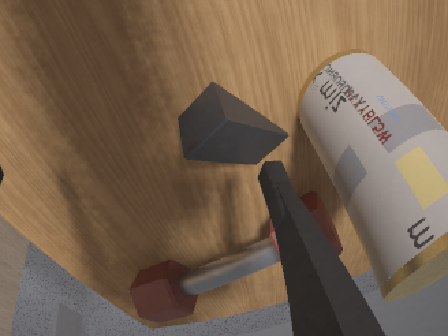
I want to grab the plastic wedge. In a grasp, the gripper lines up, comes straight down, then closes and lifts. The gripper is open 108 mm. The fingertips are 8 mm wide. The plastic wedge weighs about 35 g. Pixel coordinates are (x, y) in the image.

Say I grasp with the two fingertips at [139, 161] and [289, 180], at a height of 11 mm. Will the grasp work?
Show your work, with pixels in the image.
Way in: clear.
Between the pads: nothing. They close 6 mm to the side of it.
Answer: No
